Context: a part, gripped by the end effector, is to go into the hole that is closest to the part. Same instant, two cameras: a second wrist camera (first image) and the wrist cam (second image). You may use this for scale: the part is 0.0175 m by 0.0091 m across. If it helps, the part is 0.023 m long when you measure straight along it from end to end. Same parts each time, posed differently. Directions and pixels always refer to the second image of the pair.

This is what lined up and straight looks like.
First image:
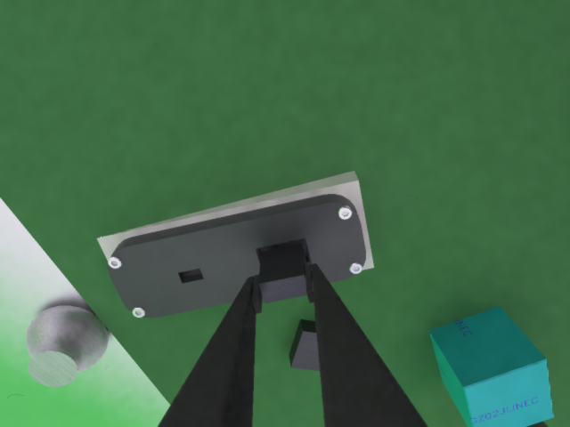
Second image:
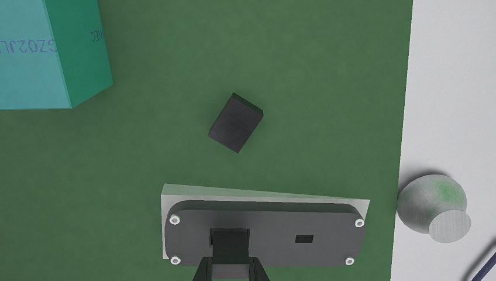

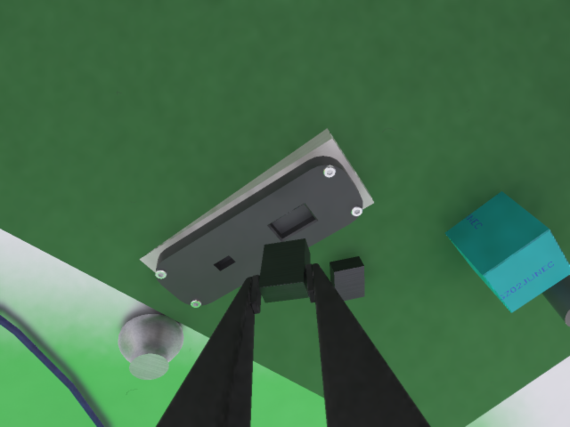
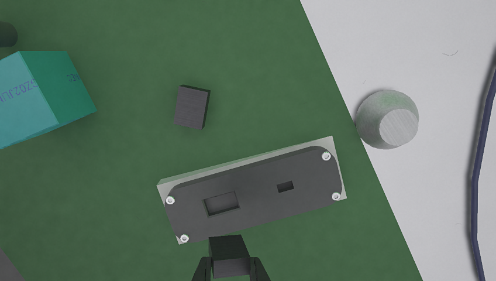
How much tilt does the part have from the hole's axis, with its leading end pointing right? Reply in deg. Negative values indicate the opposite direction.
-11

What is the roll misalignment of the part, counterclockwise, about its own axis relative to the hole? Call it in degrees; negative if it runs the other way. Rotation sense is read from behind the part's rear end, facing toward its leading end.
-18

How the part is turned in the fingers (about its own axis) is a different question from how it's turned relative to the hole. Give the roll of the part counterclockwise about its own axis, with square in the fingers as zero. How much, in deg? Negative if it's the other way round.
+2

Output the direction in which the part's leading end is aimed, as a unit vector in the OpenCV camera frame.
[-0.21, -0.19, 0.96]

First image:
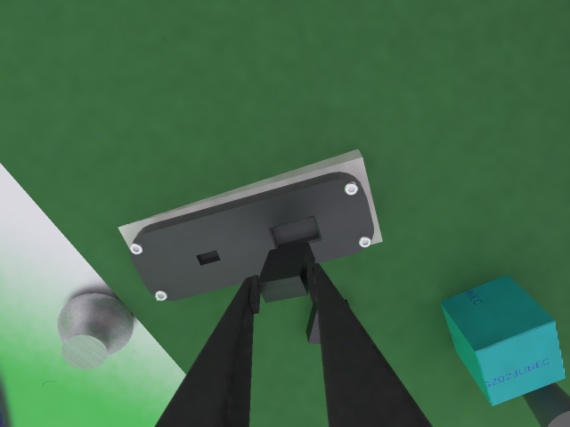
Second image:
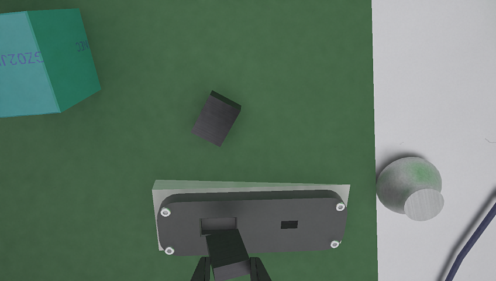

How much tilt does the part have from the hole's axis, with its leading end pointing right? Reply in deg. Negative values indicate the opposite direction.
-11

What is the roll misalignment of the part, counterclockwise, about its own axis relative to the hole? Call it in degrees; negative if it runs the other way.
+4

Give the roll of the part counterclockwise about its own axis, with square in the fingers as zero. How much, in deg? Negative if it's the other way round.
+7

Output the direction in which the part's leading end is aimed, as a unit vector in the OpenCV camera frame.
[-0.27, -0.39, 0.88]

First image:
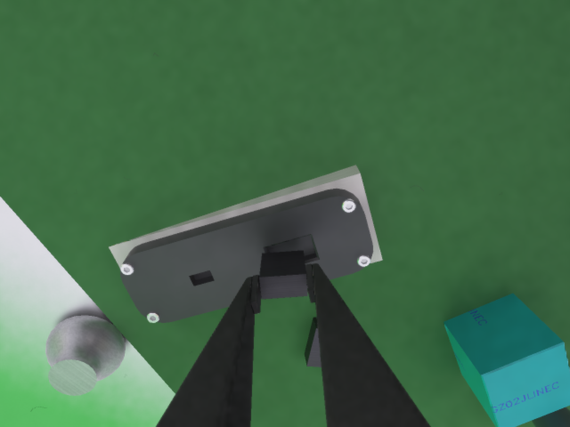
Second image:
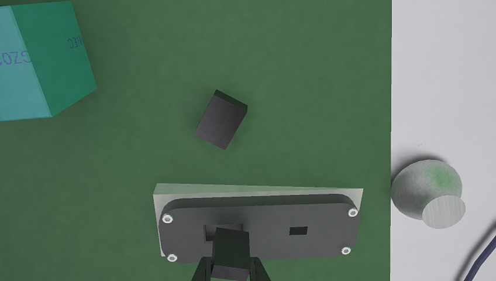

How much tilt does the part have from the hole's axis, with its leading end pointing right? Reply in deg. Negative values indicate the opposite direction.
+2

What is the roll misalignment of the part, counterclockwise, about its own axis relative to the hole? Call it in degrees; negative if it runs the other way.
-13

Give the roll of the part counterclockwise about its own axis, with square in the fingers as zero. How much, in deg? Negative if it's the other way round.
-9

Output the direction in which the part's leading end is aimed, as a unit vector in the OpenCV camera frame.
[-0.03, -0.53, 0.85]

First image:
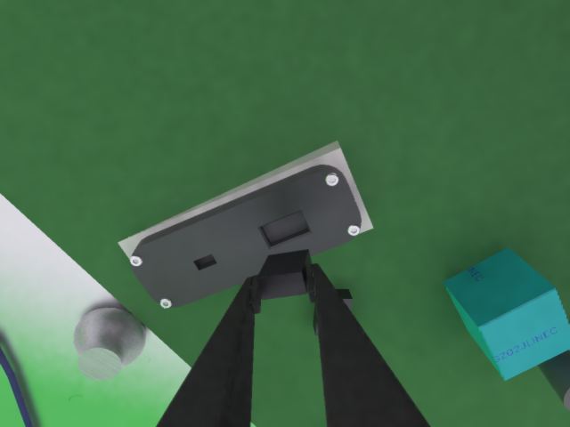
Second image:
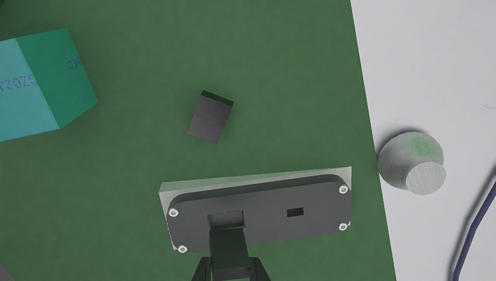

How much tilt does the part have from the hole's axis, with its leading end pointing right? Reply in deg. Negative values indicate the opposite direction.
-7

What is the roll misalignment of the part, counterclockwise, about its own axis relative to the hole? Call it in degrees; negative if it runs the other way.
-11

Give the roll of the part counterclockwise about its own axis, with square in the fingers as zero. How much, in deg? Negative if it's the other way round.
-1

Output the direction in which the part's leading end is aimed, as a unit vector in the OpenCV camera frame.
[-0.18, -0.58, 0.80]

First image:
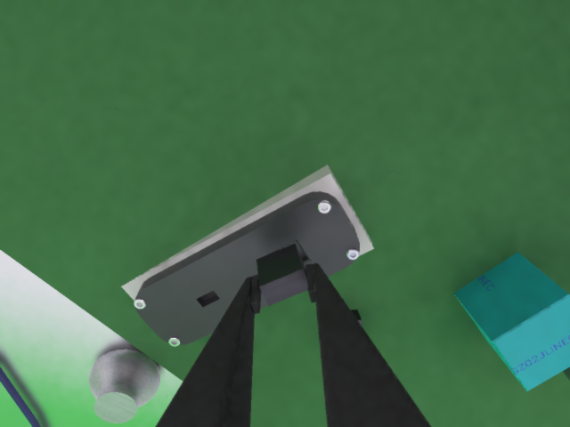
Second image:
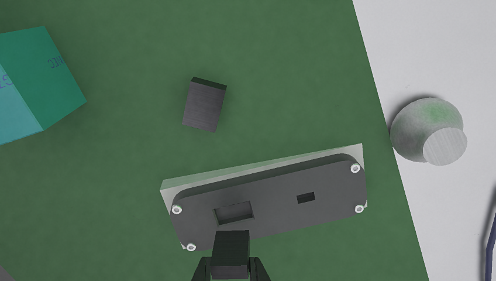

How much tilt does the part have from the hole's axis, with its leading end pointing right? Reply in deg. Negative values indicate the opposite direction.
+7

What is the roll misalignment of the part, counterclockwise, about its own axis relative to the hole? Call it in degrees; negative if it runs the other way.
-9

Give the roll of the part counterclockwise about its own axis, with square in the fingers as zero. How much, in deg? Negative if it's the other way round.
+9

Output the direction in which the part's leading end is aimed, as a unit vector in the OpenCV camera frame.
[0.04, -0.47, 0.88]
